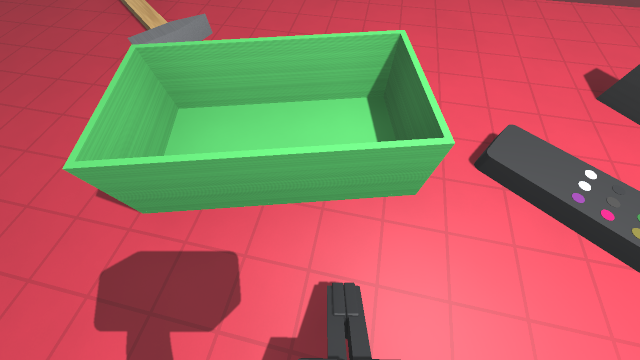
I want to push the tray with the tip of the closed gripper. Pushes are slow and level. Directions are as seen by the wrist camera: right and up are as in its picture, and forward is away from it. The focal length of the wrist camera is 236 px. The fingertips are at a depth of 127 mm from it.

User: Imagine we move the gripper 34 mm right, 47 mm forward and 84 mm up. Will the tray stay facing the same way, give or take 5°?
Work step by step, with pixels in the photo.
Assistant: The push goes from (342, 294) to (382, 148).
In the photo, it goes mostly up.
The center of mass is at (277, 128). Projected to the push's height, it's at (279, 136).
The push's line passes right of the center of mass.
Pushing up, right of the center of mass, turns it counterclockwise.
Answer: No.
